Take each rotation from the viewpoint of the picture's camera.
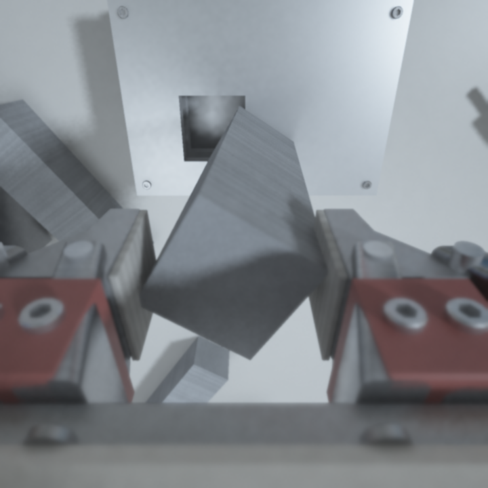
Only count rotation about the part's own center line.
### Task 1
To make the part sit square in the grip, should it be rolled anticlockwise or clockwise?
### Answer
Anticlockwise
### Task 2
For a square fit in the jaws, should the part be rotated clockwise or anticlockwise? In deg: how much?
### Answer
Anticlockwise, 32 degrees
